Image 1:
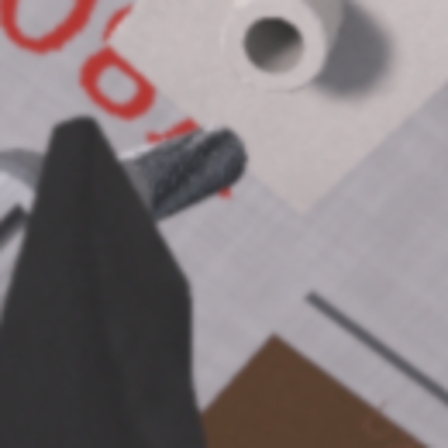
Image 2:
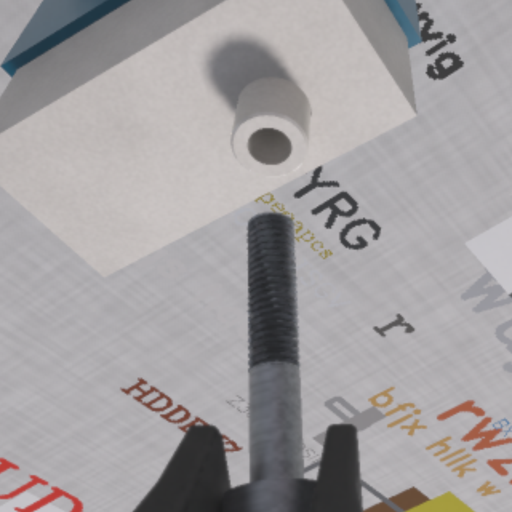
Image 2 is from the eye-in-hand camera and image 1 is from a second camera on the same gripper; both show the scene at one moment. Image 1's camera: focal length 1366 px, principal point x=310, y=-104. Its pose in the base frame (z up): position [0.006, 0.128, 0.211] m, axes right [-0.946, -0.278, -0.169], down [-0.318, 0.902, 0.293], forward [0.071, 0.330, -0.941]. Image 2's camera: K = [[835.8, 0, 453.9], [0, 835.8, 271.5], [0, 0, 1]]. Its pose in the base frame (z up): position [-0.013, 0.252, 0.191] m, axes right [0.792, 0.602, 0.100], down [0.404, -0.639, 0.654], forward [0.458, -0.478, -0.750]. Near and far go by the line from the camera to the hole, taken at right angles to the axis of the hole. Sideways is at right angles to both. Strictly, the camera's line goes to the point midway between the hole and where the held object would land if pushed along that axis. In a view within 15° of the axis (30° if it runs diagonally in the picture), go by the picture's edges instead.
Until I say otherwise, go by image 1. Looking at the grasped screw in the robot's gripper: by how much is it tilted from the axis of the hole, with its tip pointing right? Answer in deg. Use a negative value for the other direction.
15.5
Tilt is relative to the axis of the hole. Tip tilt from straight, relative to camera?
13.3° away from the camera.
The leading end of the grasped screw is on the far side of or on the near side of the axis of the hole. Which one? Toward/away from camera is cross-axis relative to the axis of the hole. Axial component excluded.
Far side
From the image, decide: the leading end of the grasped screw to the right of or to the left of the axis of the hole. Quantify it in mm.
Left, 0.1 mm
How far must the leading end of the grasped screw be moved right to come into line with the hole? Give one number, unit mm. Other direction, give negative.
0.1
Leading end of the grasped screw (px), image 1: x=217, y=157
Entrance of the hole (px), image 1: x=273, y=45
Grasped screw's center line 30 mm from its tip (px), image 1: x=53, y=223
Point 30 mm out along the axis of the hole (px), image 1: x=202, y=190
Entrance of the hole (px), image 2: x=269, y=146
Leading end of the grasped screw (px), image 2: x=270, y=223
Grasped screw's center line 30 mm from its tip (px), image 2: x=276, y=454
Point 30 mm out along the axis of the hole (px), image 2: x=253, y=283
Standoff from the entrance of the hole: 20.5 mm
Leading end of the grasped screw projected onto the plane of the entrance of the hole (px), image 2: x=280, y=137
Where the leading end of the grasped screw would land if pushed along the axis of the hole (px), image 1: x=264, y=63
